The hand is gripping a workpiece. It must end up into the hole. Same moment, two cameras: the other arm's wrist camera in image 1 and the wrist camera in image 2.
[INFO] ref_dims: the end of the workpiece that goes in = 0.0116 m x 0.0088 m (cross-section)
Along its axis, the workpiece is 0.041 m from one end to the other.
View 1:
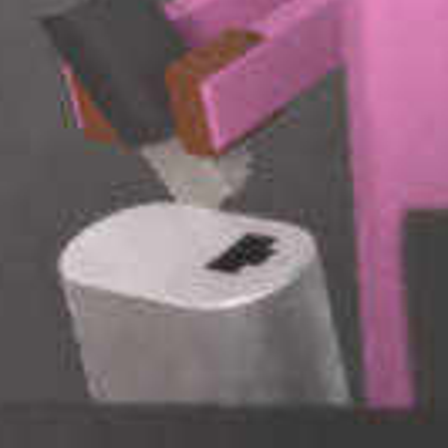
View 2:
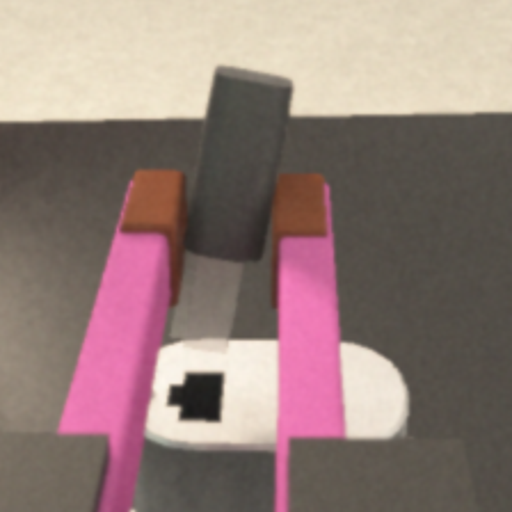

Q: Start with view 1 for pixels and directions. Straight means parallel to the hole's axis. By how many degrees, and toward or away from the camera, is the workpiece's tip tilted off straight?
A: 5 degrees, away from the camera.
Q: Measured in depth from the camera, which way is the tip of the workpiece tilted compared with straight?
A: Away from the camera
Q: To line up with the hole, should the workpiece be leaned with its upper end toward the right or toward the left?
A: Its upper end should be leaned toward the right.
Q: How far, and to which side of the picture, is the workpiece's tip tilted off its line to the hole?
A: 19° to the right
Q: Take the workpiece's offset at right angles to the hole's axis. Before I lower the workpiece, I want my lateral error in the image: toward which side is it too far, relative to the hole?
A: The left.
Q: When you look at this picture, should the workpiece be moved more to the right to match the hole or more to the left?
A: right
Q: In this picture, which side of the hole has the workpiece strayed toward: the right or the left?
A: It has strayed toward the left.
